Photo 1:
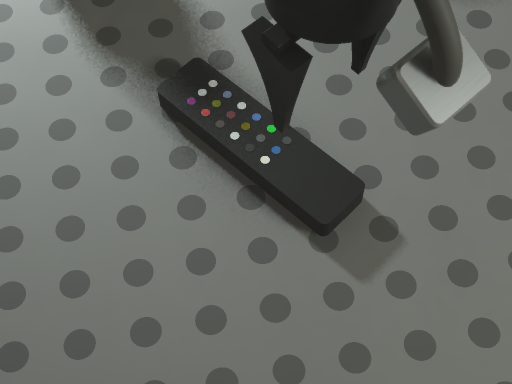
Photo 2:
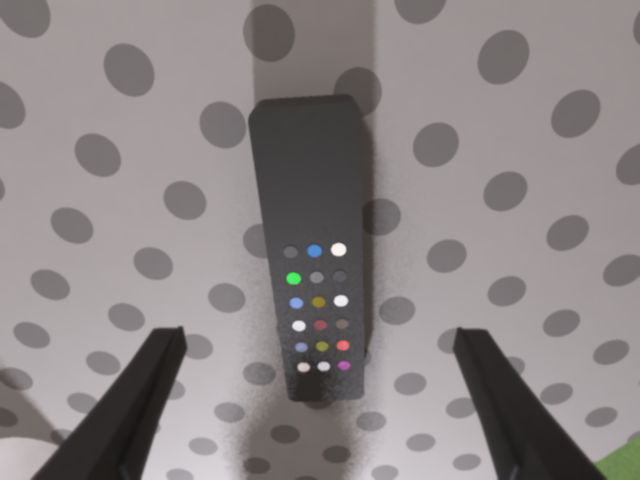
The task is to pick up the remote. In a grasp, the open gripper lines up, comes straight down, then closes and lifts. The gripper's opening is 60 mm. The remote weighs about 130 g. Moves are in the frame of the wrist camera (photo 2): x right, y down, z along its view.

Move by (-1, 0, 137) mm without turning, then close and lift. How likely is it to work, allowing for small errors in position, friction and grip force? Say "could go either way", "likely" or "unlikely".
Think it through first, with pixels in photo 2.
Open fingertips: (264, 279) and (372, 279)
Their height above the table: 8 mm
Way in: clear.
The fingers overlap it by 12 mm from their tips.
Width at the pads: 48 mm
Once gripped, the pads press on it head-on.
Weight: about 130 g
Center of mass: (317, 273), 6 mm horizontally from the middle of where it's gripped
The pads can hold that.
Answer: likely
